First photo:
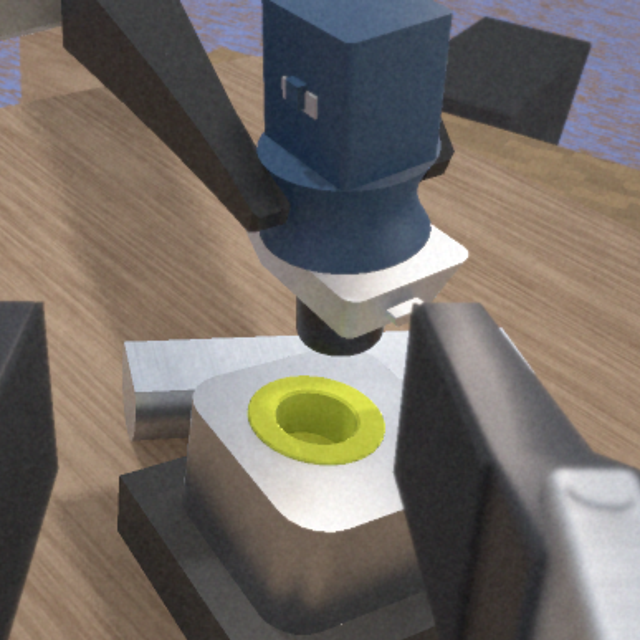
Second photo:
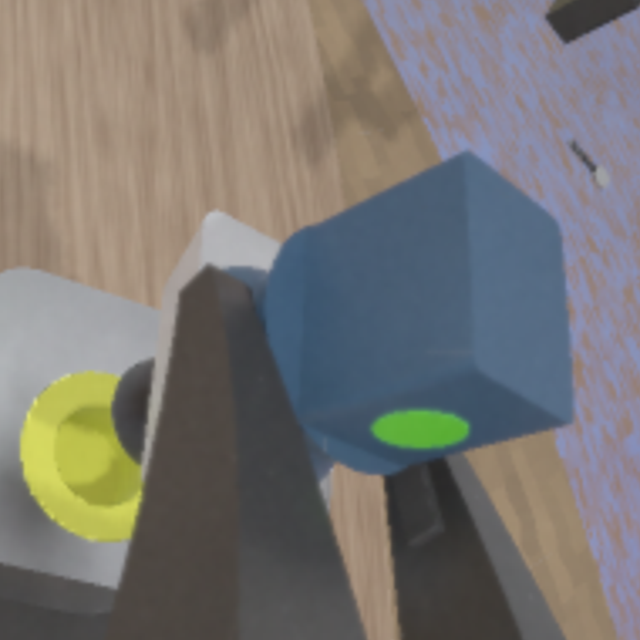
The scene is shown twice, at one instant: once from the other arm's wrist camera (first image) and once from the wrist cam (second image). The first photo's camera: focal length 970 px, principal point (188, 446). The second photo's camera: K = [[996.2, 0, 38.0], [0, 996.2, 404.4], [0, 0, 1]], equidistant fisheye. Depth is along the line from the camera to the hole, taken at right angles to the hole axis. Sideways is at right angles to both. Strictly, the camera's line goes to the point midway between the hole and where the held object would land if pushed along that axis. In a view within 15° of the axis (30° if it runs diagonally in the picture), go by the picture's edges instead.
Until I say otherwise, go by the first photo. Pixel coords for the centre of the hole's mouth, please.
(316, 416)
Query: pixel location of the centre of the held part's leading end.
(339, 330)
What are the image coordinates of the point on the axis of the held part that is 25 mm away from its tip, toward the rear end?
(343, 241)
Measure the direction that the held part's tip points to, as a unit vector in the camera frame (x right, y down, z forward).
[0.07, 0.71, 0.70]
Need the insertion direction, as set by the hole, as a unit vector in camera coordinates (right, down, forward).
[-0.07, 0.76, 0.65]
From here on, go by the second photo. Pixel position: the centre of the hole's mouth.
(104, 454)
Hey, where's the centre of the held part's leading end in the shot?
(156, 418)
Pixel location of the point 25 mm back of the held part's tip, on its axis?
(251, 385)
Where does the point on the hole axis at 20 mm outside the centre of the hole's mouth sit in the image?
(151, 428)
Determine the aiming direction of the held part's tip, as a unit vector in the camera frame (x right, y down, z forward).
[-0.51, 0.22, 0.83]
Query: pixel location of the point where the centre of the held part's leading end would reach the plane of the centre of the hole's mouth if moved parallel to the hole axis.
(96, 453)
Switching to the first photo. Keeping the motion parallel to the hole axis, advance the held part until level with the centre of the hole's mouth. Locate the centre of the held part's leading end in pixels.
(322, 413)
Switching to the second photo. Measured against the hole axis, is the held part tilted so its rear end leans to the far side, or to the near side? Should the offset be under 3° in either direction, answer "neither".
Far side
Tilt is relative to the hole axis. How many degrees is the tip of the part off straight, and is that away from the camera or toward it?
6.6°, toward the camera
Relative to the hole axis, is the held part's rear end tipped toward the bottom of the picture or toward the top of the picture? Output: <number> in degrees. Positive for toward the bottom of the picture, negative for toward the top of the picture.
6.6
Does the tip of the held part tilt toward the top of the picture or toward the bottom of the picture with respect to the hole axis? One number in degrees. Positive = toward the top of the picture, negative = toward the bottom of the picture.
6.6
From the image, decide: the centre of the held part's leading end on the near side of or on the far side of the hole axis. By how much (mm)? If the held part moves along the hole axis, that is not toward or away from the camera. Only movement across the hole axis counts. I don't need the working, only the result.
1.7 mm to the near side
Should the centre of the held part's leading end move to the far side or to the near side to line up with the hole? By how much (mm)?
1.7 mm to the far side
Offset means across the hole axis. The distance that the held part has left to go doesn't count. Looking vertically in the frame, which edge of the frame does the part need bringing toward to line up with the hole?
The bottom edge
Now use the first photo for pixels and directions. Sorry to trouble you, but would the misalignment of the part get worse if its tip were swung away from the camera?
Yes
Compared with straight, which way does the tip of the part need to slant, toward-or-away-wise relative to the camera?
Toward the camera
